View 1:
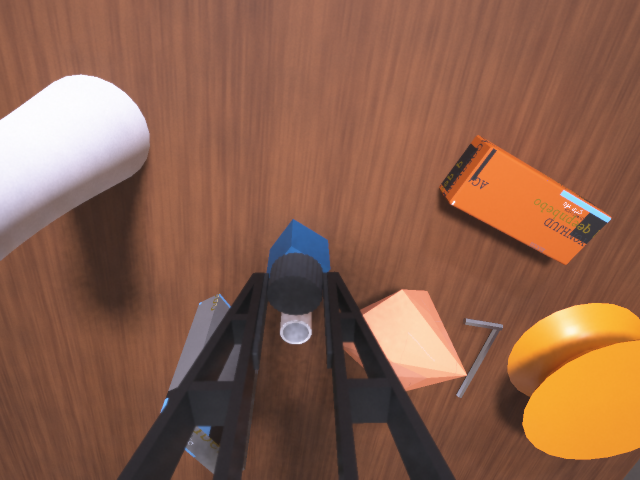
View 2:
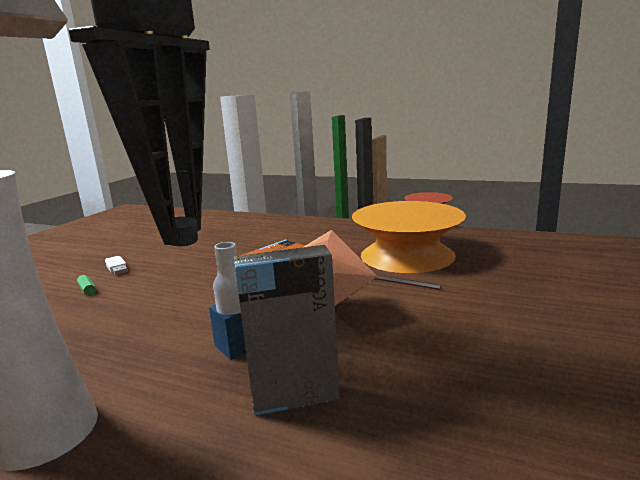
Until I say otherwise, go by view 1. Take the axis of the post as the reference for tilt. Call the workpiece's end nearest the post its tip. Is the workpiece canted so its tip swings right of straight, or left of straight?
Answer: Right
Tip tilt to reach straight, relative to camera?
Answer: 8° away from the camera.
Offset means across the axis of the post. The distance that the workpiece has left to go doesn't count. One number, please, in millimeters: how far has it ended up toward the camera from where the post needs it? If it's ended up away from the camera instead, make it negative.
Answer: +32 mm
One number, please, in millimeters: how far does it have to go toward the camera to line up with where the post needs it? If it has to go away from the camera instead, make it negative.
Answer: -32 mm
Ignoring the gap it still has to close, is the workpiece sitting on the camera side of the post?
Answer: Yes
